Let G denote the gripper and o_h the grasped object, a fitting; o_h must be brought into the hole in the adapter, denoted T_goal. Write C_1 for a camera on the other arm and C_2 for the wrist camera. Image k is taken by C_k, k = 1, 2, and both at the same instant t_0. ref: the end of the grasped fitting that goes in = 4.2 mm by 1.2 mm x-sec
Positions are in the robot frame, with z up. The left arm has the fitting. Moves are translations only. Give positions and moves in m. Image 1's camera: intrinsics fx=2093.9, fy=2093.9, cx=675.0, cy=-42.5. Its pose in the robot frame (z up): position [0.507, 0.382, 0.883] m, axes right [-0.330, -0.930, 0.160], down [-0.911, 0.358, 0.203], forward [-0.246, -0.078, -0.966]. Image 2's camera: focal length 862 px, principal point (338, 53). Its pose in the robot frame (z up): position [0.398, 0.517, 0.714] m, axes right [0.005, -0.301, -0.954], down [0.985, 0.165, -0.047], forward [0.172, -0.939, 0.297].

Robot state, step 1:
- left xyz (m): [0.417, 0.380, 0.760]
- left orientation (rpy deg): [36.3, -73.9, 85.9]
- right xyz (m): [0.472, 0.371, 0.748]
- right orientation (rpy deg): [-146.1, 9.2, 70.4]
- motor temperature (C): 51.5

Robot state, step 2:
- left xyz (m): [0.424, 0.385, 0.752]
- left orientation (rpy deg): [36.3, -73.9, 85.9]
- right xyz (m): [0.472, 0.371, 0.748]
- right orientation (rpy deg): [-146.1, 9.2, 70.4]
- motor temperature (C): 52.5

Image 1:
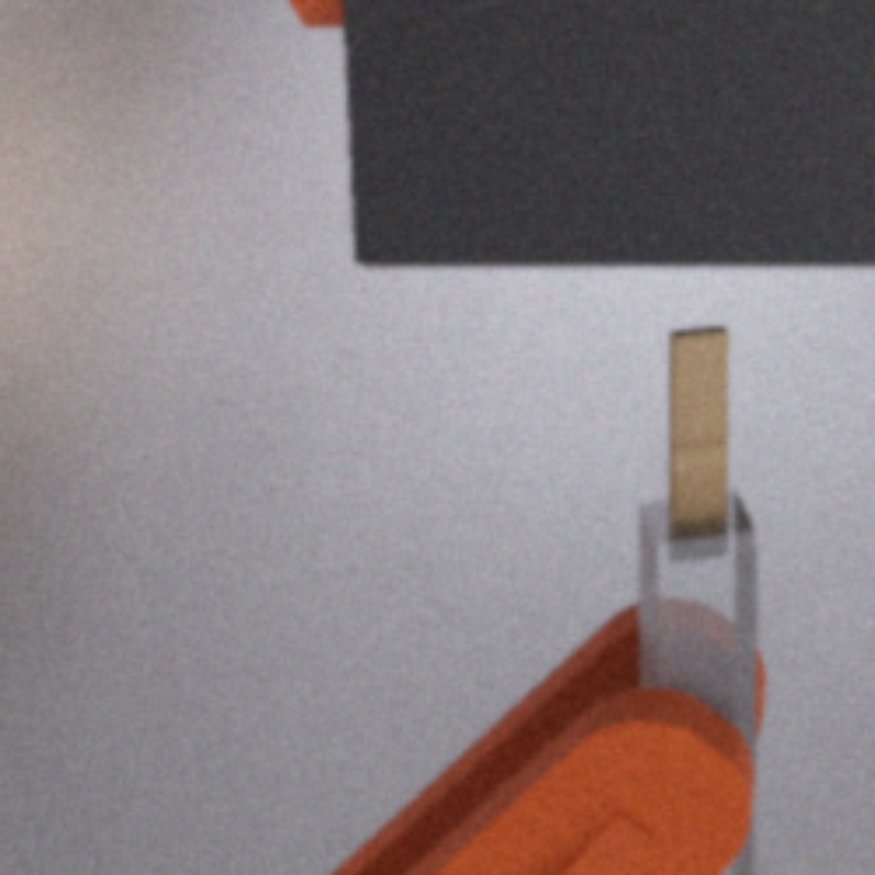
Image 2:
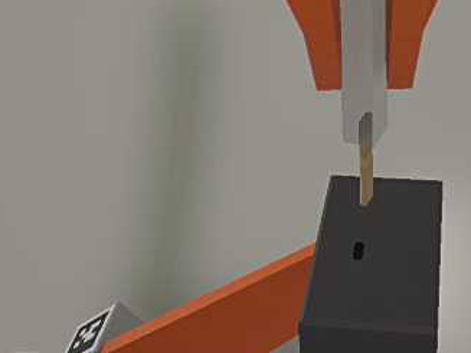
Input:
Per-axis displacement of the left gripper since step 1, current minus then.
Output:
[0.007, 0.005, -0.008]
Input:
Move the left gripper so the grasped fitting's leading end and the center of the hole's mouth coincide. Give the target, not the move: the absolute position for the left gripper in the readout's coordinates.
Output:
[0.433, 0.386, 0.753]
